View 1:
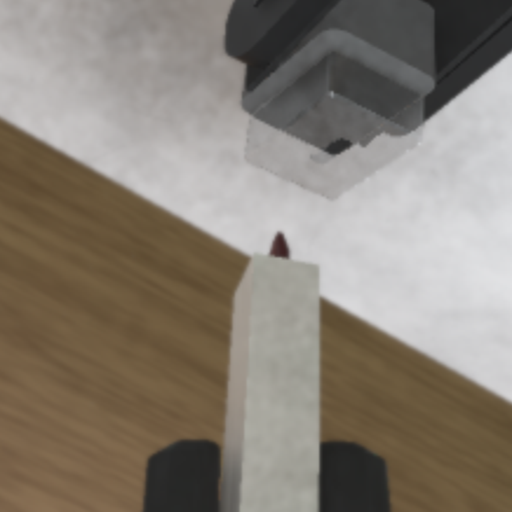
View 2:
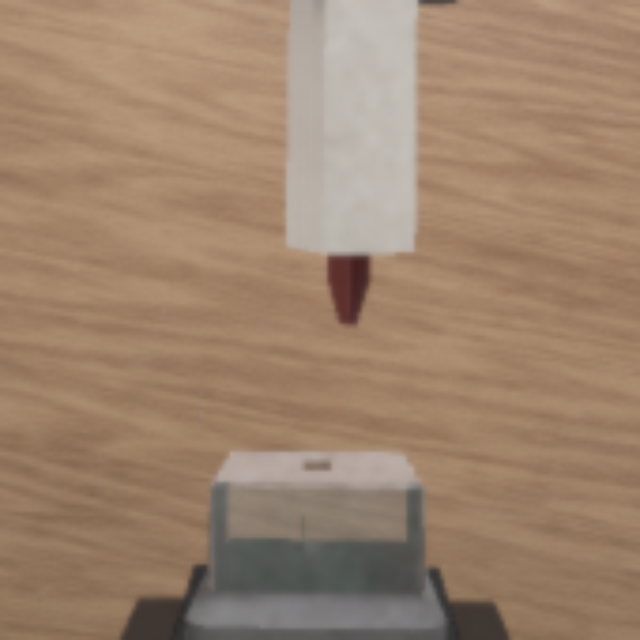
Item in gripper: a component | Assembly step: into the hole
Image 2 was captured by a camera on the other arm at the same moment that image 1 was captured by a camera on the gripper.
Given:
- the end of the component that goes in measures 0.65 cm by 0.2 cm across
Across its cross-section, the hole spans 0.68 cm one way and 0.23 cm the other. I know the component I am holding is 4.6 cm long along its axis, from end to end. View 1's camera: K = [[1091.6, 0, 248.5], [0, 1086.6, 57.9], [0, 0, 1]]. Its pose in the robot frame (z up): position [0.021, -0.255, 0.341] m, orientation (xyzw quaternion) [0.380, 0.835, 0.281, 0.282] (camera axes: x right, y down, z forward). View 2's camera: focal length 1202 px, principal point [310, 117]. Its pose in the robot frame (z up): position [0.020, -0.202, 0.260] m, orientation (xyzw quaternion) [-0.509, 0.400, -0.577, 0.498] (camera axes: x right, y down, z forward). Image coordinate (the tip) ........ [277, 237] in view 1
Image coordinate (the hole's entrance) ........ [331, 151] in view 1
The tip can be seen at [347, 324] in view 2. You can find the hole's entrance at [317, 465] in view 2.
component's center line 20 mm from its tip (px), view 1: [272, 380]
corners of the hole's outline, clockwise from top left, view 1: [309, 159], [340, 136], [354, 143], [322, 165]
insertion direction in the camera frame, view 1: [0.11, -0.77, 0.63]
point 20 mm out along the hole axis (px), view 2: [319, 213]
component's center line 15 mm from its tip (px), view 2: [349, 150]
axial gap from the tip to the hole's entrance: 11.0 mm
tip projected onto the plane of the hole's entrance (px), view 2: [346, 455]
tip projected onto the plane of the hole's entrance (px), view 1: [285, 166]
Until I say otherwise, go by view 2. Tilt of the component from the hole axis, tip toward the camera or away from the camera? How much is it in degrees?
6° away
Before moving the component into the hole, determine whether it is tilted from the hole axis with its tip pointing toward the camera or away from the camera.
away
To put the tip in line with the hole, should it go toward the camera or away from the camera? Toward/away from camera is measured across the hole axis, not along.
toward
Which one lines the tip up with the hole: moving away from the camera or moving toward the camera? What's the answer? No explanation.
toward
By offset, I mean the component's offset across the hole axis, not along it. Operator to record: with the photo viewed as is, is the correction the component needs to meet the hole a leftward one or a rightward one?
Leftward
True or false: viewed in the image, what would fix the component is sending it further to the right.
False
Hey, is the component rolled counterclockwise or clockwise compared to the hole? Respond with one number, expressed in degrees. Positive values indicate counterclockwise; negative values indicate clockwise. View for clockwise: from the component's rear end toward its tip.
+19
